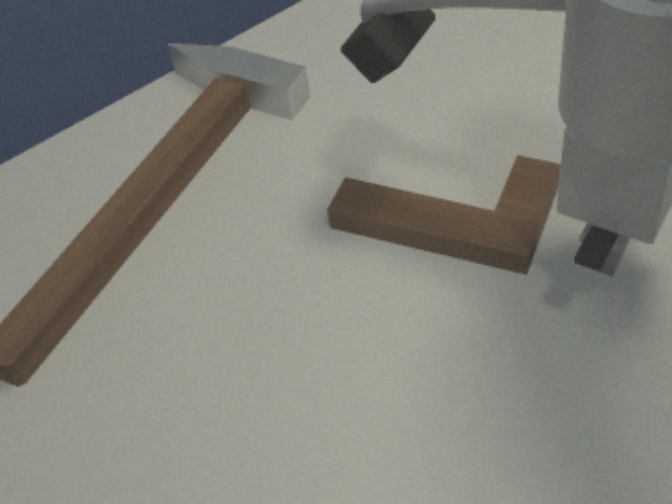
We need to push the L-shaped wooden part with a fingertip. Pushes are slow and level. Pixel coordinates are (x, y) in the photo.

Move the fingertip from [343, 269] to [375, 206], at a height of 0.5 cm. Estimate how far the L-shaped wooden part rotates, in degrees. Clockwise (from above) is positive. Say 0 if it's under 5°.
21
